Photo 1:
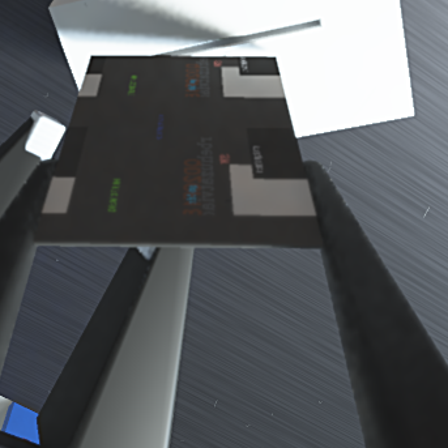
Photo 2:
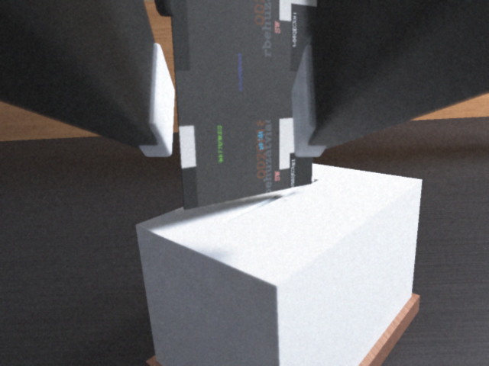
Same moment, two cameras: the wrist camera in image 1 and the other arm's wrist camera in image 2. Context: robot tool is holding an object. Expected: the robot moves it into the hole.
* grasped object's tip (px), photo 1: [183, 56]
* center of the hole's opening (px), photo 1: [225, 42]
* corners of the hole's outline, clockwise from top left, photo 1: [136, 58], [317, 19], [319, 26], [138, 64]
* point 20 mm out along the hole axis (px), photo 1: [224, 73]
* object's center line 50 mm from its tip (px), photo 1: [180, 145]
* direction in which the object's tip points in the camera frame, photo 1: [0.02, -0.47, 0.88]
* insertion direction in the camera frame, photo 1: [0.07, -0.49, 0.87]
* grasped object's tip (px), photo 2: [254, 195]
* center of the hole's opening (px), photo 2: [277, 197]
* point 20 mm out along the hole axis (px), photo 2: [275, 145]
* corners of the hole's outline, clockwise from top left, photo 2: [224, 219], [313, 179], [317, 180], [229, 221]
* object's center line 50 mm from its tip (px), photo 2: [252, 46]
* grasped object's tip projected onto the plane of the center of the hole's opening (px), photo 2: [255, 206]
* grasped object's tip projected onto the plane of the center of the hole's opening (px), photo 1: [184, 50]

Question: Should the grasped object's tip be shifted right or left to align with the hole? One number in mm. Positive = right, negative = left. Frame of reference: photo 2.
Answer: 8.3

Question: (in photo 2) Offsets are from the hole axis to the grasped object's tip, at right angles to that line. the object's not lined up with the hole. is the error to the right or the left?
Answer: to the left

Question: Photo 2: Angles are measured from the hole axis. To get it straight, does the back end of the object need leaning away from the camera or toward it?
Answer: Toward the camera

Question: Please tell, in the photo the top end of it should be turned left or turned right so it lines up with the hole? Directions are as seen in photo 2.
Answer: left

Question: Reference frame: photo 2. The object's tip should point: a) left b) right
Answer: b

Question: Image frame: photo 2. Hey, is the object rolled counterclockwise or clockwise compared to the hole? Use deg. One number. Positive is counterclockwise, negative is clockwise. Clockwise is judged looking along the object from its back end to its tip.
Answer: -15

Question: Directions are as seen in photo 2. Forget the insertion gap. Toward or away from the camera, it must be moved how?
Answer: Away from the camera

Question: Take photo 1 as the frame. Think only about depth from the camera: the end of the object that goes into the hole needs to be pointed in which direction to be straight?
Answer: Toward the camera

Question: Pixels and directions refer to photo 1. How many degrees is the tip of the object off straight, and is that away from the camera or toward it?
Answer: 2°, away from the camera
